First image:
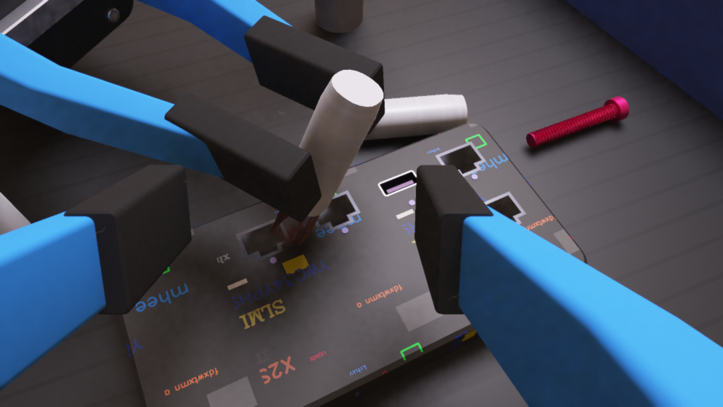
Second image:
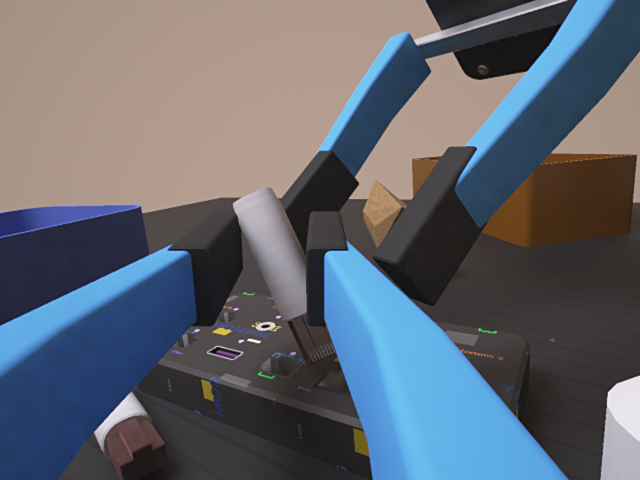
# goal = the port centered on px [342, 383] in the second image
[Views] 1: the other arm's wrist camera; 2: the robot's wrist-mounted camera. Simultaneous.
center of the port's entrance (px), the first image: (263, 237)
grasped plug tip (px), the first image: (289, 229)
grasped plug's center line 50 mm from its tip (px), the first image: (351, 102)
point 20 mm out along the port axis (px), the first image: (253, 202)
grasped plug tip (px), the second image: (325, 355)
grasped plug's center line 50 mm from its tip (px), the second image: (258, 209)
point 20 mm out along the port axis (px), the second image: (337, 321)
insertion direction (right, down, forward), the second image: [0.08, 0.97, 0.23]
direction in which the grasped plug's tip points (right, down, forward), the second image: [0.42, 0.91, -0.01]
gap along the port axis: 5.5 mm
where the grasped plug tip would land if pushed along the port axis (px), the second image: (326, 371)
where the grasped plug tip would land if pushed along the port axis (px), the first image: (291, 238)
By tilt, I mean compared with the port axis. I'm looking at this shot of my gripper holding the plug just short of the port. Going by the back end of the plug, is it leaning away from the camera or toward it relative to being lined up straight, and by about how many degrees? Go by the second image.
Away from the camera, 13°
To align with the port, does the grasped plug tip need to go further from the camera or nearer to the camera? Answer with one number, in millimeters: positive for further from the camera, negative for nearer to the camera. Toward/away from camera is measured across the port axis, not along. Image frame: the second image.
-7.5
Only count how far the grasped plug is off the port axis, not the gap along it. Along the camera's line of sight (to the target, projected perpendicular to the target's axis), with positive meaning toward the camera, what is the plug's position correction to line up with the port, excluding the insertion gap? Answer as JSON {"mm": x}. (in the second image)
{"mm": 7.5}
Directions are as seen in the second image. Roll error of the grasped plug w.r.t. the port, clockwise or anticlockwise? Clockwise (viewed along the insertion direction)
anticlockwise
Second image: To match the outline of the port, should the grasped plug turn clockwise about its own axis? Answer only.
yes
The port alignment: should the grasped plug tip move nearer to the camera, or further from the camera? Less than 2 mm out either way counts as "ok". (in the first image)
further
